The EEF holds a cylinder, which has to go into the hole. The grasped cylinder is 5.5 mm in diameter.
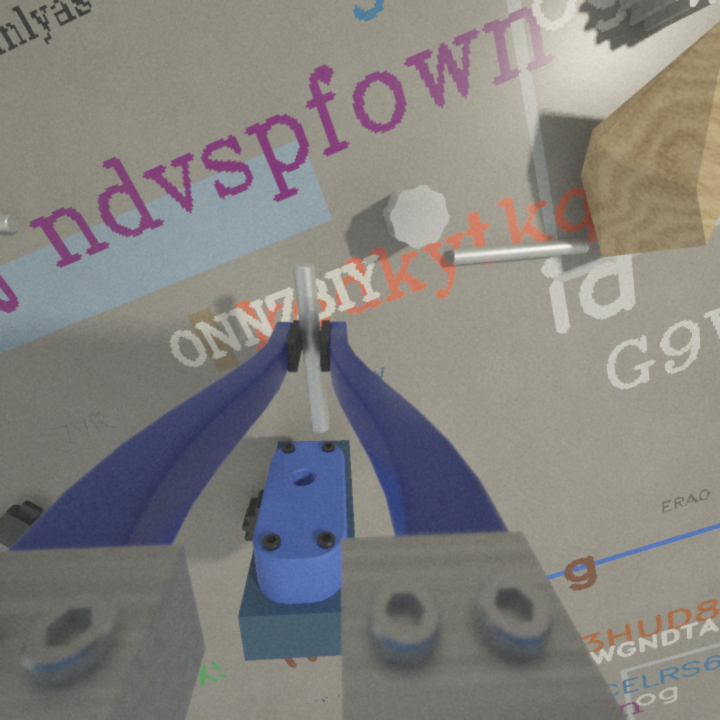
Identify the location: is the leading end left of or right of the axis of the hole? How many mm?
6.1 mm right

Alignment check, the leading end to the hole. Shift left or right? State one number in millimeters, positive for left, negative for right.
6.1

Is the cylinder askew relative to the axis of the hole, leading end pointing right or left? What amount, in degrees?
4° right

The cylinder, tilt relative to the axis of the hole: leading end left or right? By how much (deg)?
4° right
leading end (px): x=320, y=428
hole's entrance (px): x=302, y=476
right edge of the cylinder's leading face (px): x=329, y=427
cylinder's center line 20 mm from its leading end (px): x=314, y=367
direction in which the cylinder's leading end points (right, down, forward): [0.05, 0.92, 0.39]
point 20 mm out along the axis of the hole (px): x=299, y=422
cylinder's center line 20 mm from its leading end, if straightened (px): x=318, y=367
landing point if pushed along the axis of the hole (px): x=322, y=476
